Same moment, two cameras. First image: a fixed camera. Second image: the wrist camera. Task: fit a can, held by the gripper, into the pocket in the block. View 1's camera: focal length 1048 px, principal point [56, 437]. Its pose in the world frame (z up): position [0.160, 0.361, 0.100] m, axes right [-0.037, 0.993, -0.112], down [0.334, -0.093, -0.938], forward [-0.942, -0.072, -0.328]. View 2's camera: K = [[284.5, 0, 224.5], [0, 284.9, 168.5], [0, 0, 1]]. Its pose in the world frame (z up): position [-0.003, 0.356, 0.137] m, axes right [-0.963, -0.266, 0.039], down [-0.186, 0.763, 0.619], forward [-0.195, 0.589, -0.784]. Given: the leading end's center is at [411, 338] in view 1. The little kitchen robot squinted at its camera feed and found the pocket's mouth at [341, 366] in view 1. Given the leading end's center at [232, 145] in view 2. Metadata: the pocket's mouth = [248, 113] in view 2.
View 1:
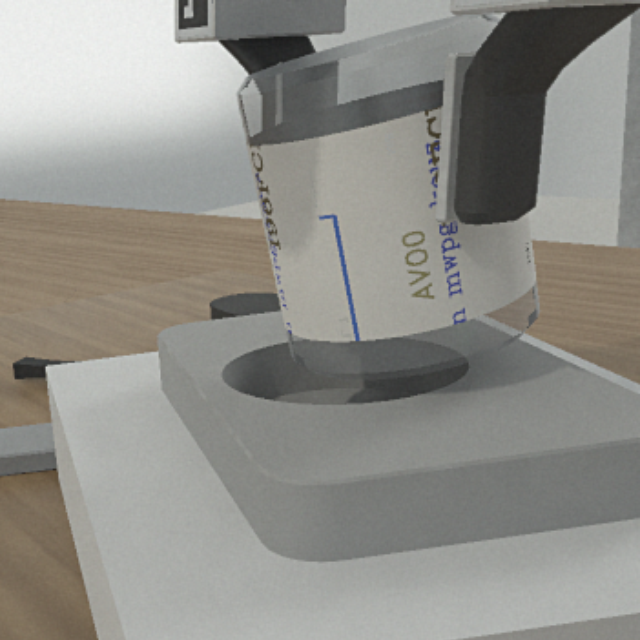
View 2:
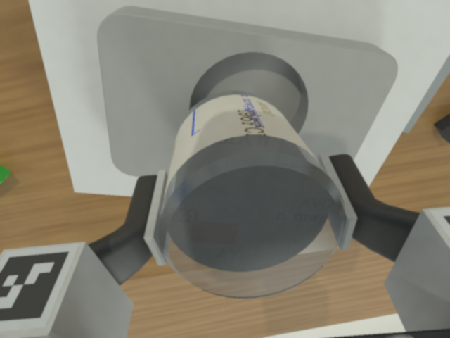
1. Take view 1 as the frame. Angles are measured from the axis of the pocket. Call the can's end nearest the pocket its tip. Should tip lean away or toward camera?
toward

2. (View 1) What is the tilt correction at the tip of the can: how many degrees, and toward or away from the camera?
3° toward the camera
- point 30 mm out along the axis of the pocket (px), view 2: [259, 162]
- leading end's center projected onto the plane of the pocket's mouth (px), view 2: [232, 138]
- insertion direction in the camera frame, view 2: [-0.04, -0.62, 0.78]
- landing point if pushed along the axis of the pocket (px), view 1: [411, 364]
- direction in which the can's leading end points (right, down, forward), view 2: [-0.07, -0.49, 0.87]
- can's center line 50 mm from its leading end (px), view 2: [253, 238]
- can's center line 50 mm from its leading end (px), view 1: [363, 53]

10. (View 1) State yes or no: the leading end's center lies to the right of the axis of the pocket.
yes
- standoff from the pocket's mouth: 5 mm

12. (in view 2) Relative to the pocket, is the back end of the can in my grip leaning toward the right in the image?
Yes

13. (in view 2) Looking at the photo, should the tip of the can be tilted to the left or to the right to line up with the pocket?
To the right.
